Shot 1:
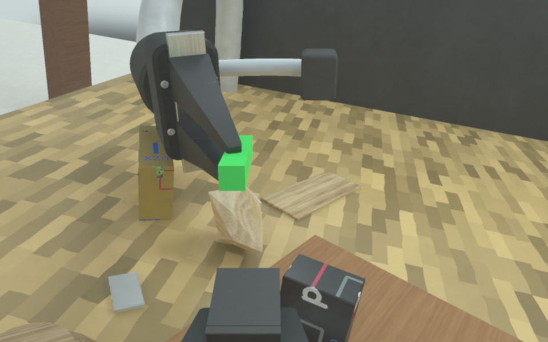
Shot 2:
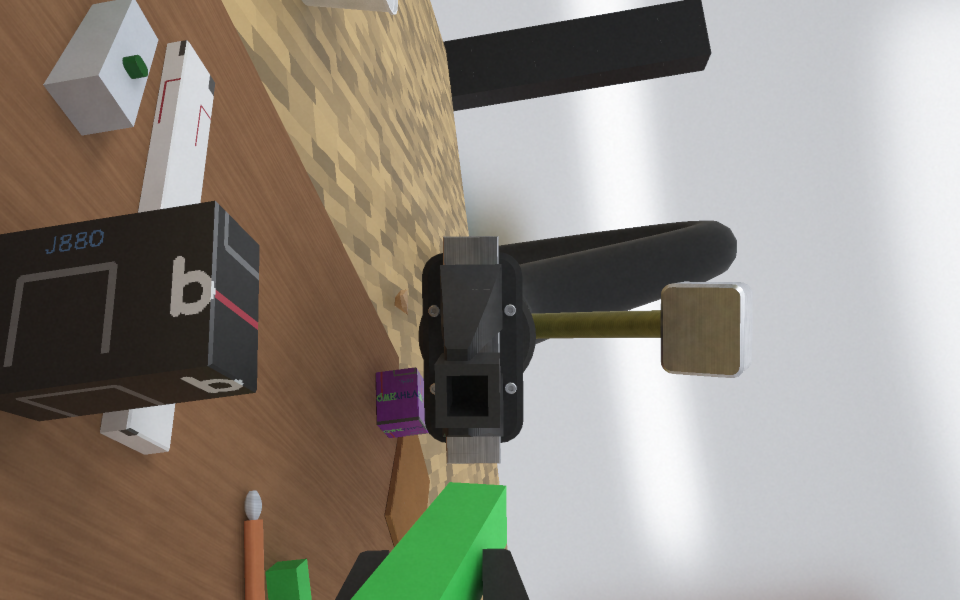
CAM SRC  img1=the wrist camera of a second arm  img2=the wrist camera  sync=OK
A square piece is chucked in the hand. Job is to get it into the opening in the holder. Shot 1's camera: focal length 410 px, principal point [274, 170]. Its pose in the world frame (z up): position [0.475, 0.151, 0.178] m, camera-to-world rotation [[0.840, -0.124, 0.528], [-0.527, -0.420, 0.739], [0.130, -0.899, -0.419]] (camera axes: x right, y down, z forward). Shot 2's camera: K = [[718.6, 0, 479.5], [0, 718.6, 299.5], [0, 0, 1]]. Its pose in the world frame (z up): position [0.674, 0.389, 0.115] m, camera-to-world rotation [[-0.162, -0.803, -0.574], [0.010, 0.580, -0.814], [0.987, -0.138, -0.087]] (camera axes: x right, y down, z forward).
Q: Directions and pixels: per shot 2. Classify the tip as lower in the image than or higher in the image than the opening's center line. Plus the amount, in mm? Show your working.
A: Tip at [478, 512], opening at [467, 396]
Gap along the axis ≈ 64.2 mm
Pushed straight in, it lands at [486, 433]
Its miss has a component of 37.1 px down in the image
Scale that way ≈ 3.38 px/mm
Offset = 37.1 / 3.38 = 11.0 mm
Final answer: 11.0 mm lower
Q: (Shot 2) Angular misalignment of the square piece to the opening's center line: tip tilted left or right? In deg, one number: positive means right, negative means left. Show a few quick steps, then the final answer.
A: Tip at [478, 512]
30 mm back along its center line: [437, 577]
If it were straight, that would be at [470, 578]
The difference has a component of 34.0 px left
At about 6.14 px/mm, that's 34.0 / 6.14 = 5.5 mm
Its tail end leans asin(5.5 / 30) = 11° that way, so its tip points right
Final answer: 11
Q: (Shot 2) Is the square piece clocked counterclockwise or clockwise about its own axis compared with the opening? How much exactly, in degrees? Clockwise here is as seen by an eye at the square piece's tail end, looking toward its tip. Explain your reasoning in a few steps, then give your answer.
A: Across its tip, its midline runs from [449, 510] to [506, 514]
Matched to the opening, that would run from [449, 510] to [506, 514]
So it's rolled about 0°
Final answer: 0°
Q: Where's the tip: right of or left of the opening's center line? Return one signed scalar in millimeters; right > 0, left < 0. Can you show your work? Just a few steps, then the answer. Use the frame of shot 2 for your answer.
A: Tip at [478, 512], opening at [467, 396]
Gap along the axis ≈ 64.2 mm
Pushed straight in, it lands at [486, 433]
Its miss has a component of 19.1 px right
Scale that way ≈ 3.42 px/mm
Offset = 19.1 / 3.42 = 5.6 mm
Final answer: 5.6
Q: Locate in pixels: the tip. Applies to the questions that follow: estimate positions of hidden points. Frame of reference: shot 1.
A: [231, 178]
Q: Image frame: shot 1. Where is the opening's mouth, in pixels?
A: [249, 291]
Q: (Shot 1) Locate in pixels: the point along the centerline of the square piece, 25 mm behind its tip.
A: [236, 163]
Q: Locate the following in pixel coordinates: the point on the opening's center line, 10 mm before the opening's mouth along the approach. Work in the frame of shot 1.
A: [250, 269]
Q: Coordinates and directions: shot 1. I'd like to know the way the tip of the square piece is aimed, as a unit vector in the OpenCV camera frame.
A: [0.00, 0.29, -0.96]
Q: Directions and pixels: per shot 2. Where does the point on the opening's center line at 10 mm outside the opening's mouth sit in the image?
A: [465, 403]
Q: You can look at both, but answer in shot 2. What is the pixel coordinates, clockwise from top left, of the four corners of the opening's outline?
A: [446, 375], [487, 375], [488, 416], [447, 416]
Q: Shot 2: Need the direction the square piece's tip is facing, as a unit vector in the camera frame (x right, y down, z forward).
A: [0.22, -0.06, 0.97]
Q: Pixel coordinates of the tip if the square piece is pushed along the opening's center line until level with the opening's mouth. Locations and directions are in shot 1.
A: [212, 278]
